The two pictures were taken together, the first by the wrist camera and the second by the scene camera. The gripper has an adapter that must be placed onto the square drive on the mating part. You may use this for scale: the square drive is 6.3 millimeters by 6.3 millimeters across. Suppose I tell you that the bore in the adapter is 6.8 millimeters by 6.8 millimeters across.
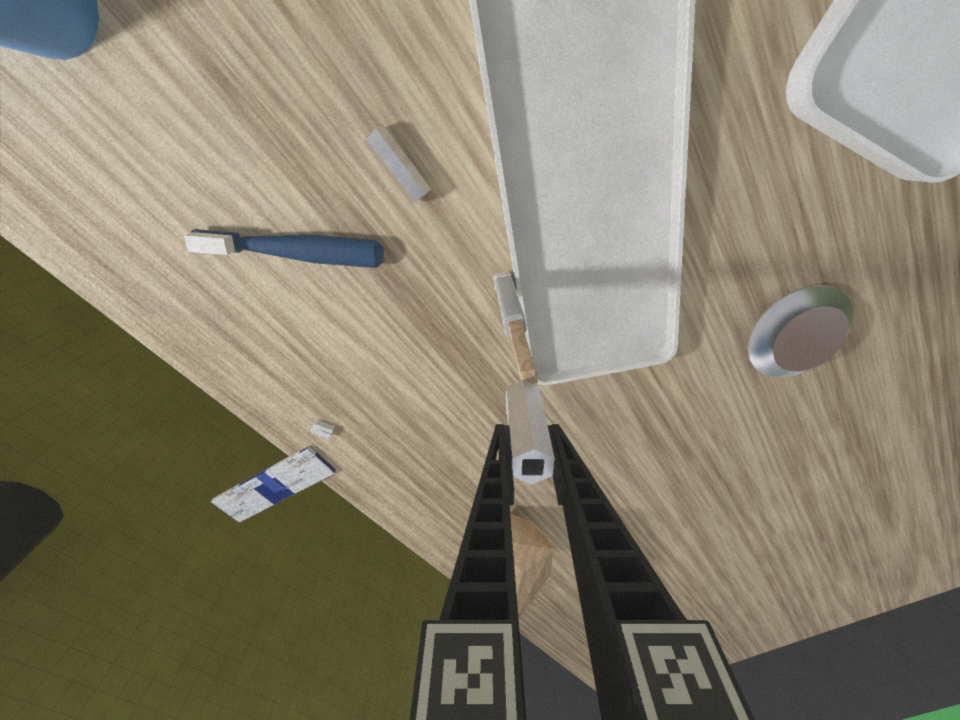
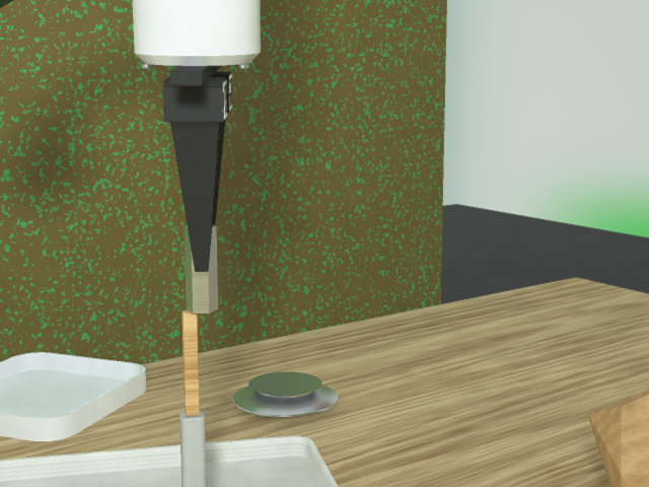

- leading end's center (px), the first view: (522, 394)
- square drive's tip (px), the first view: (529, 378)
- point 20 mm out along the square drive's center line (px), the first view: (537, 409)
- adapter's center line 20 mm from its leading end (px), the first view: (526, 427)
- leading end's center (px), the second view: (202, 309)
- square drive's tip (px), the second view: (189, 311)
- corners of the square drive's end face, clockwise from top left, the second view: (183, 310), (194, 309), (195, 312), (184, 313)
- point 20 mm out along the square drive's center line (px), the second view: (188, 268)
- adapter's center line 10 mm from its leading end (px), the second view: (201, 288)
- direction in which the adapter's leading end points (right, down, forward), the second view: [0.00, 0.97, 0.23]
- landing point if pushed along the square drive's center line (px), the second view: (202, 312)
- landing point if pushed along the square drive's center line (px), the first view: (521, 392)
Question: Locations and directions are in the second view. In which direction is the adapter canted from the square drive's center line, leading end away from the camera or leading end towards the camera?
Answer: away
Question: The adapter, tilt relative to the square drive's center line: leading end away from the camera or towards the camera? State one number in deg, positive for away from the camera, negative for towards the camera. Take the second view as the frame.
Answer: 2
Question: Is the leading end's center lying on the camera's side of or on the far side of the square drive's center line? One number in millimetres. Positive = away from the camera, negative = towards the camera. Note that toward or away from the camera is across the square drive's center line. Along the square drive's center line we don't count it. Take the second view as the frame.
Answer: -3.3
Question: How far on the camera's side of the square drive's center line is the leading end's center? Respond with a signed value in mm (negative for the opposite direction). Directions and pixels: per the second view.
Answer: 3.3
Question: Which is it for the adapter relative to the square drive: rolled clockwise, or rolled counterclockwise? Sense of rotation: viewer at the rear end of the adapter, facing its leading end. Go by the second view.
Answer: clockwise
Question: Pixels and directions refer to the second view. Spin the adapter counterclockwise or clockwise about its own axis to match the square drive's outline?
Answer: counterclockwise
